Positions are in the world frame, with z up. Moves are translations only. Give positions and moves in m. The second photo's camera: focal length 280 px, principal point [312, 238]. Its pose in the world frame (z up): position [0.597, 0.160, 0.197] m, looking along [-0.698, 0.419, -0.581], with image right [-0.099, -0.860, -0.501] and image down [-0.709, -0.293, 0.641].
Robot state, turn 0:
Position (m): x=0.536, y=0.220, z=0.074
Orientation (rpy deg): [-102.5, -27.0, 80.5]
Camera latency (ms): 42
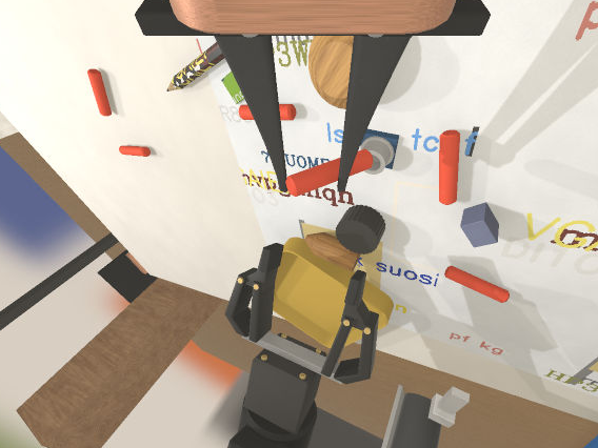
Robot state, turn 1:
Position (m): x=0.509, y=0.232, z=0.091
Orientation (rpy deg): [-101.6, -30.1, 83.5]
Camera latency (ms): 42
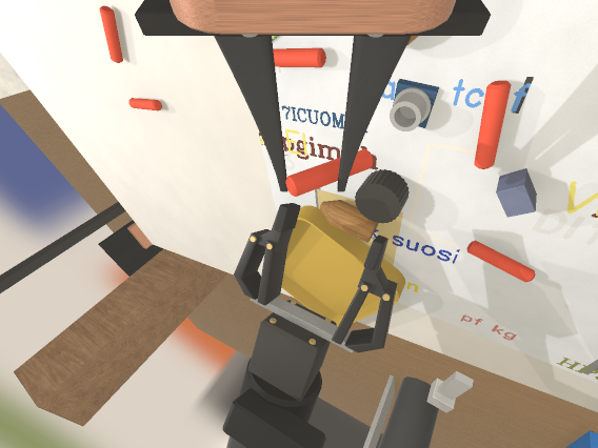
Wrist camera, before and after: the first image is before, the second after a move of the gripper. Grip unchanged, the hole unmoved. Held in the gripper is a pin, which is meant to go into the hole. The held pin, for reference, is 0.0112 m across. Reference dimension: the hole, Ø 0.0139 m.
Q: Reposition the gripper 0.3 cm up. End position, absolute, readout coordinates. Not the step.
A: x=0.509, y=0.232, z=0.094
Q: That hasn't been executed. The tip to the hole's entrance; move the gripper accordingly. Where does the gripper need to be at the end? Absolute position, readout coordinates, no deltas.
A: x=0.515, y=0.227, z=0.045
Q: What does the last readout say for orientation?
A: [-101.6, -30.1, 83.5]
